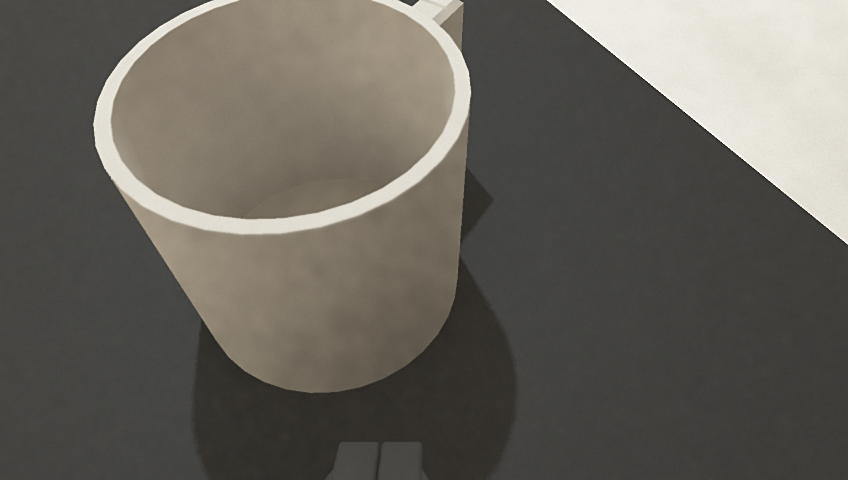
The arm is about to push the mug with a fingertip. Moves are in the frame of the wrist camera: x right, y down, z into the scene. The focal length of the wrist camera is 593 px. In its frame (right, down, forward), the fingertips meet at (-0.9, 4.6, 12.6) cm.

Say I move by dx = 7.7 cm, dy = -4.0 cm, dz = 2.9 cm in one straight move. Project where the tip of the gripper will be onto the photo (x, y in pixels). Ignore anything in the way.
(683, 261)

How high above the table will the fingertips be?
3.8 cm

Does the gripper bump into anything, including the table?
No.

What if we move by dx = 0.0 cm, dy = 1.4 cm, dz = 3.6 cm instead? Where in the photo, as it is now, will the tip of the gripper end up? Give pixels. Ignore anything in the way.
(390, 458)

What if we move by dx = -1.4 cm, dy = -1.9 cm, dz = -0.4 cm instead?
(311, 369)
